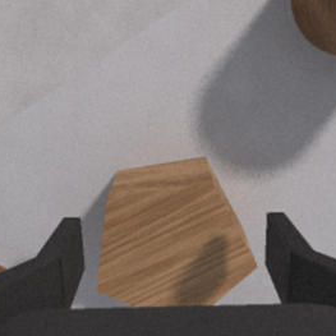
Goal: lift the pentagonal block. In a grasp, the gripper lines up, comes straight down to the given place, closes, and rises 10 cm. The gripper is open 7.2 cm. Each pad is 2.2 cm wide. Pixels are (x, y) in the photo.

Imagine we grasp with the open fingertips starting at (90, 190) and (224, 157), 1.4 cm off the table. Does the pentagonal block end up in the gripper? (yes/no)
yes
